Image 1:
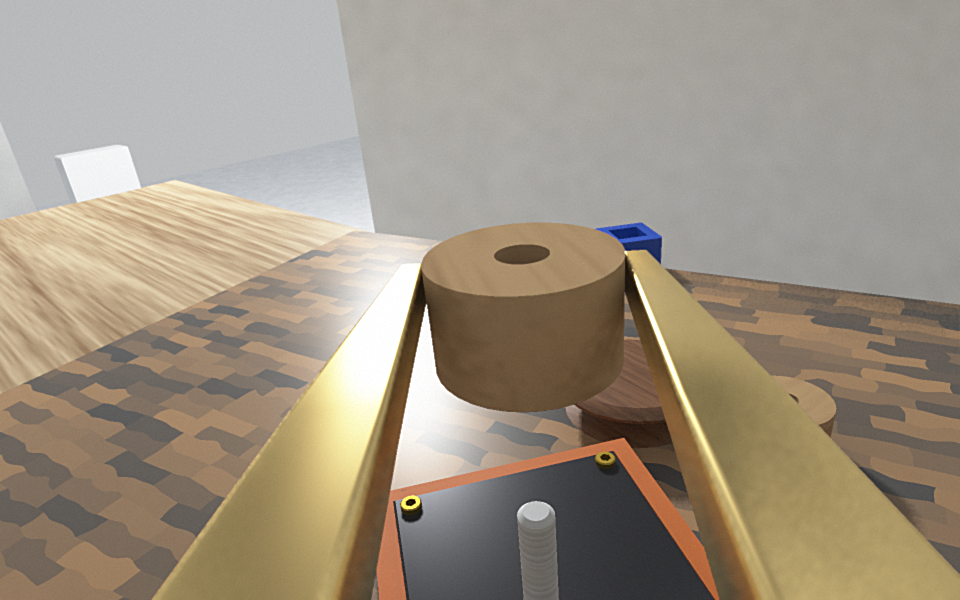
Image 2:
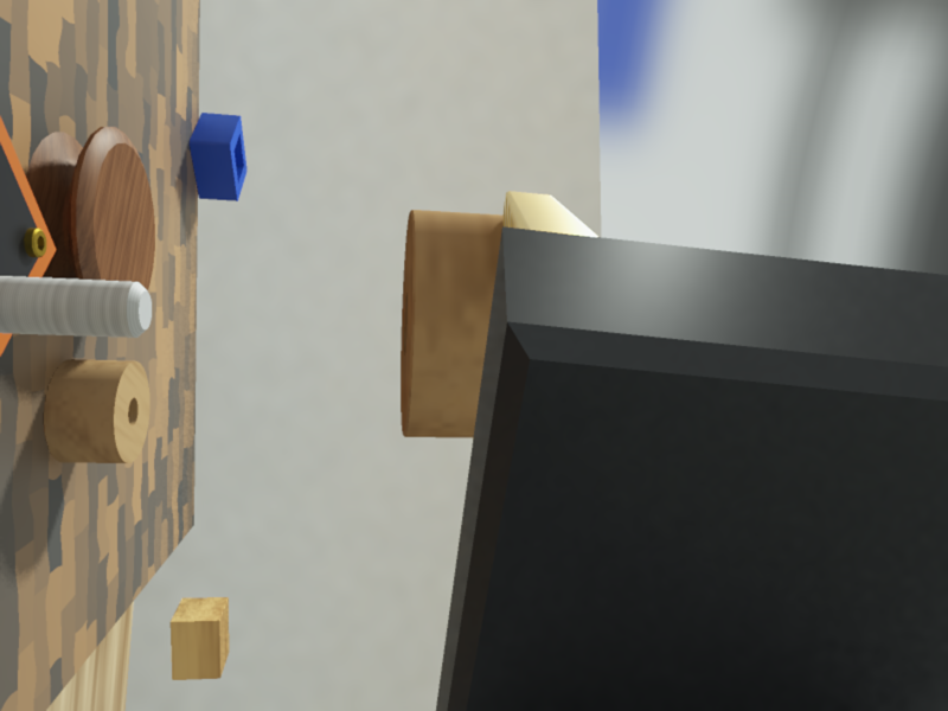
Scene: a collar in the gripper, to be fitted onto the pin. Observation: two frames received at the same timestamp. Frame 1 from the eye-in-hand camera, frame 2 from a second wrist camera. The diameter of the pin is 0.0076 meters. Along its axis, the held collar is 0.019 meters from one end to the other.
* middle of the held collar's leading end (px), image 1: (528,358)
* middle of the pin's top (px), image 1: (535,510)
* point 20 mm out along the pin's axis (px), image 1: (530,429)
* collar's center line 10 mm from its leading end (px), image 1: (525,306)
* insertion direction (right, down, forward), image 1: [0.08, 0.90, 0.42]
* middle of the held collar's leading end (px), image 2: (405,324)
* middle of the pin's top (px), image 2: (145,310)
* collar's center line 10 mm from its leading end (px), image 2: (474,326)
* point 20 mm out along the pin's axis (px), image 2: (295,316)
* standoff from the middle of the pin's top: 35.6 mm
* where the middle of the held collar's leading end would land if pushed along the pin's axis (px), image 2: (144,314)
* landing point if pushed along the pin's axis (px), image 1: (537,512)

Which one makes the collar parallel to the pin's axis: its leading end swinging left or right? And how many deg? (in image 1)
0 degrees
